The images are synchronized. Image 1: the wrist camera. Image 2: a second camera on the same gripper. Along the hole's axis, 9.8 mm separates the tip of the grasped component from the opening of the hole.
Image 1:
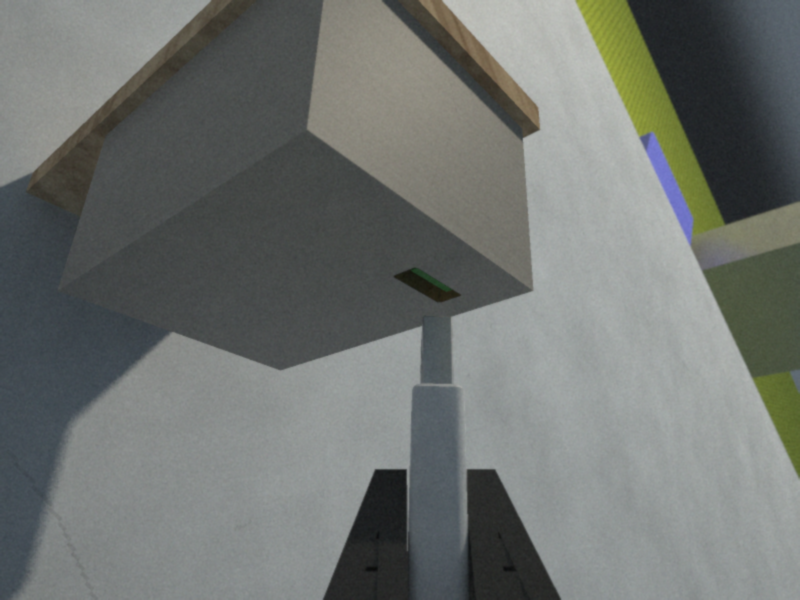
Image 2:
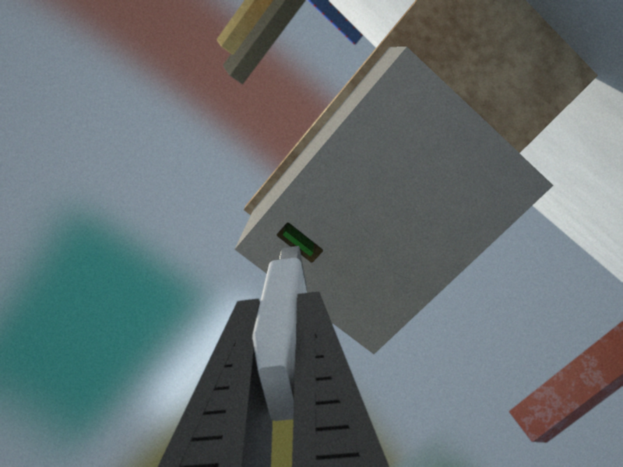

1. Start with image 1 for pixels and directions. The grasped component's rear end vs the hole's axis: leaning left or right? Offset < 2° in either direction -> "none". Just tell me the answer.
none
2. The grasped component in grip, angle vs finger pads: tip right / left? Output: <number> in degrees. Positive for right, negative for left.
2
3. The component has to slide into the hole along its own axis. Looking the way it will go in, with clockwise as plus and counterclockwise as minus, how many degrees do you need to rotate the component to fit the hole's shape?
-41°
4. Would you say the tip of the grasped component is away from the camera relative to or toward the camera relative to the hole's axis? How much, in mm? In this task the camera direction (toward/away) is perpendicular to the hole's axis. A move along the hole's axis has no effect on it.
2.7 mm toward
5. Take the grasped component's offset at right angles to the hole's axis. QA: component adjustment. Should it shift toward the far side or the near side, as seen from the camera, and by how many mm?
Far side, 2.7 mm
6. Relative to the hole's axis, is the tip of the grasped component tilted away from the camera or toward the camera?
Away
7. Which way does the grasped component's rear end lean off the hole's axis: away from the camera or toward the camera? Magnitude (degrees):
3° toward
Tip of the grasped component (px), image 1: [435, 333]
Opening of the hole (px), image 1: [427, 286]
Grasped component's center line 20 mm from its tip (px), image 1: [435, 459]
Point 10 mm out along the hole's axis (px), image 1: [427, 340]
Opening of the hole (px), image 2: [300, 242]
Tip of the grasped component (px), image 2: [294, 267]
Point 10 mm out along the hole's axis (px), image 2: [297, 257]
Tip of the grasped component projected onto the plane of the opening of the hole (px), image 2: [297, 252]
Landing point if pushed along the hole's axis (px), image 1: [436, 278]
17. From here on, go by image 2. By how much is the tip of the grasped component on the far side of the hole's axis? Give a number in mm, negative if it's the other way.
3.0
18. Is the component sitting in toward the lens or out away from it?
out
